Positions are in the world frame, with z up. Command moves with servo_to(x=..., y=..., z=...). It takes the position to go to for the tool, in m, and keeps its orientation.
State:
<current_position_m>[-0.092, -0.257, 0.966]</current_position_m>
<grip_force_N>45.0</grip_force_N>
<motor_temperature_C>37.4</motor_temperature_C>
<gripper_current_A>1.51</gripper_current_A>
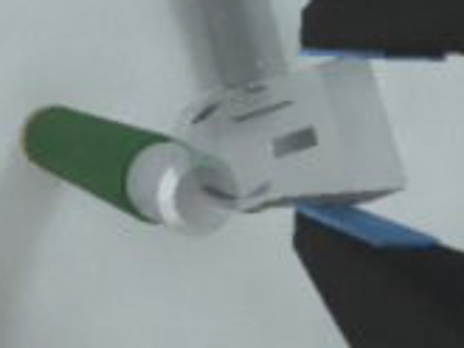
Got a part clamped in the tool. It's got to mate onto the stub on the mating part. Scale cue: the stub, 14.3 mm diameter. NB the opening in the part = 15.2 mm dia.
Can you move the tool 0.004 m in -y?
servo_to(x=-0.092, y=-0.261, z=0.966)
